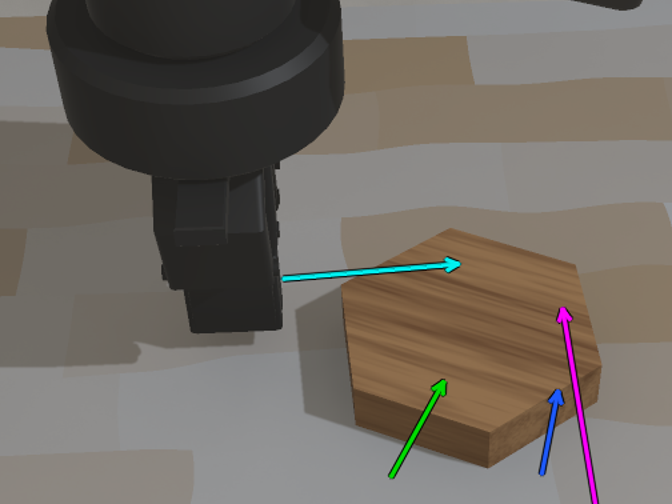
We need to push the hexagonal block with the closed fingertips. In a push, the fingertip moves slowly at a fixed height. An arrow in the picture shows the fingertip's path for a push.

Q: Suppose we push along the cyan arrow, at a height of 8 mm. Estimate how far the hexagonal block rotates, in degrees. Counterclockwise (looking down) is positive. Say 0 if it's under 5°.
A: -23
